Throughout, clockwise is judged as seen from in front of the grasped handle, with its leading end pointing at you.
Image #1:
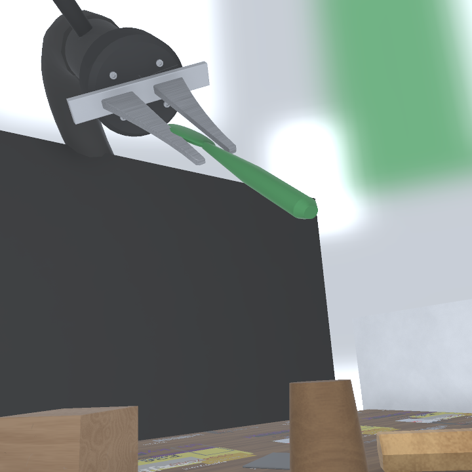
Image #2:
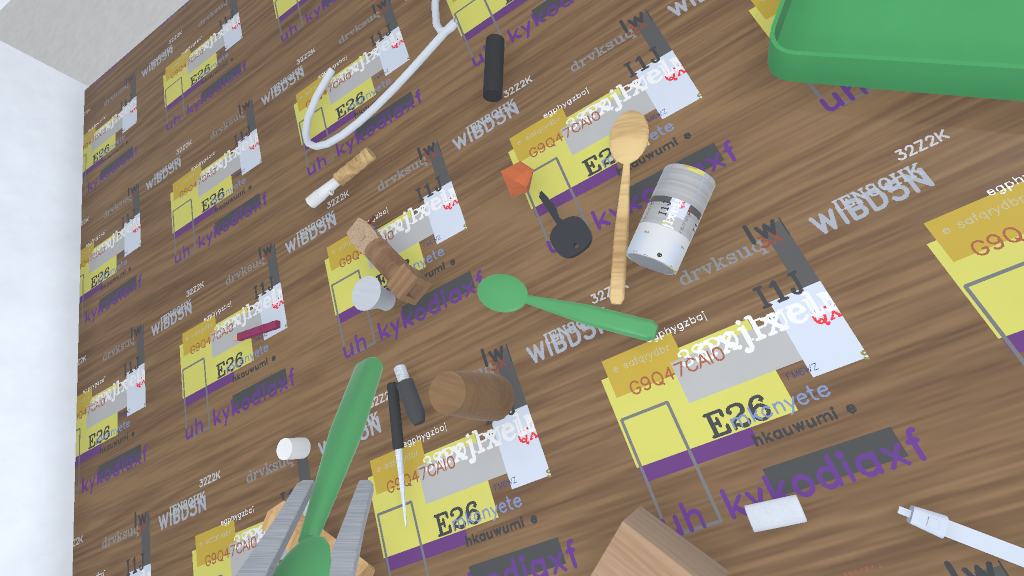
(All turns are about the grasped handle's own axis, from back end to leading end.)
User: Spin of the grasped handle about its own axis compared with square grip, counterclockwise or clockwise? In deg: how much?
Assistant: clockwise, 30.3 deg
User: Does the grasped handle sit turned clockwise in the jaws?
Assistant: yes
